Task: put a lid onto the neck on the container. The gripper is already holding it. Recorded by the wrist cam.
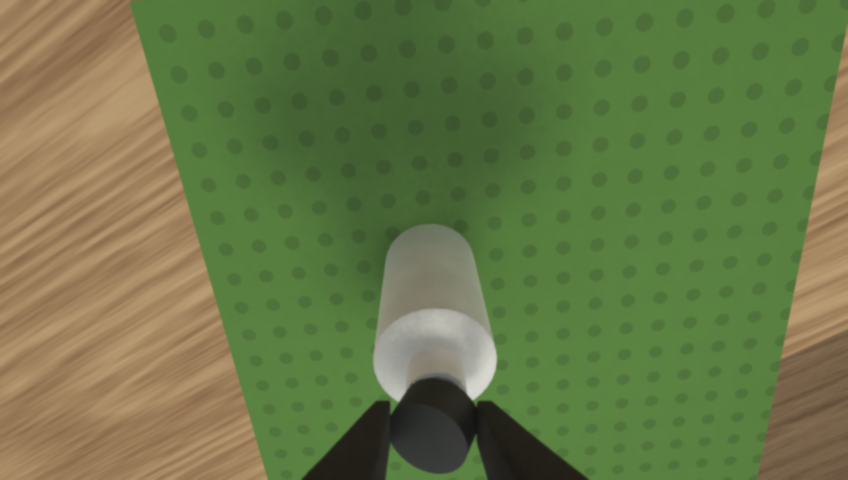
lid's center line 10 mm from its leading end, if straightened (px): x=442, y=432
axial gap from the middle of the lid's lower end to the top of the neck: 10 mm

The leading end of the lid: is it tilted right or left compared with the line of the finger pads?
right
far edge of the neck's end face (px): x=438, y=421
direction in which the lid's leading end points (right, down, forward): [0.37, -0.37, 0.85]

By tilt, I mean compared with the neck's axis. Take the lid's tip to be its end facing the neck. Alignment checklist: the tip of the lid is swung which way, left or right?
right

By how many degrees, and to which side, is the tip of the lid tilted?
22° to the right
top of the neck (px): x=436, y=397
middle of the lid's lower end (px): x=440, y=411
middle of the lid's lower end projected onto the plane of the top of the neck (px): x=439, y=392

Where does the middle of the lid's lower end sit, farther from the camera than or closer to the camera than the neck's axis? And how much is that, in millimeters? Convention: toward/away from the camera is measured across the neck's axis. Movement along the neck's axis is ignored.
closer, 2 mm
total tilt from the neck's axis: 22°
